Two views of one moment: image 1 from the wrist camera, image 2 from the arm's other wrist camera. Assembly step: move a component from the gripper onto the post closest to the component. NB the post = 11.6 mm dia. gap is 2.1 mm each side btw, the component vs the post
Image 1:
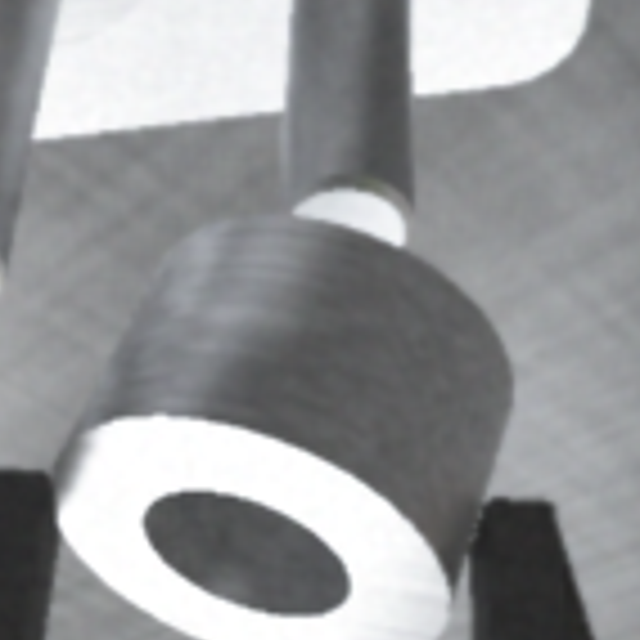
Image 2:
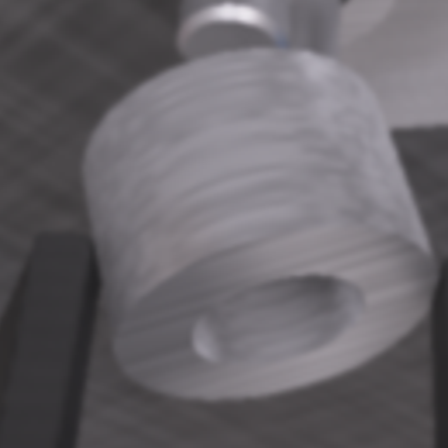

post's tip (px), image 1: (345, 233)
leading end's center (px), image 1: (327, 357)
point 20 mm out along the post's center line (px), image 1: (339, 427)
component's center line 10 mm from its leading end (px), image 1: (286, 455)
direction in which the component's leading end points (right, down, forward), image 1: [0.32, -0.80, 0.52]
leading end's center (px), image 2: (234, 153)
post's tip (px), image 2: (232, 52)
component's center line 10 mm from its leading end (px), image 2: (256, 236)
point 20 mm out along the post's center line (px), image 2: (217, 208)
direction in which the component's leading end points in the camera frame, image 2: [-0.23, -0.84, 0.49]
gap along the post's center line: 13 mm
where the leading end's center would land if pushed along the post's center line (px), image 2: (242, 53)
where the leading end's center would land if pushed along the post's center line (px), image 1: (331, 233)

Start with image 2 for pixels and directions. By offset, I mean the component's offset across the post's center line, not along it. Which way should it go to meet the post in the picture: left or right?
Left

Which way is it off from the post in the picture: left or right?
Right

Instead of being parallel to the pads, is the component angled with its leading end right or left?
left

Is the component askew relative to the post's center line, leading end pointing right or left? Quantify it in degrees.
left, 16°

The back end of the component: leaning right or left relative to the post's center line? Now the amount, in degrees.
right, 16°
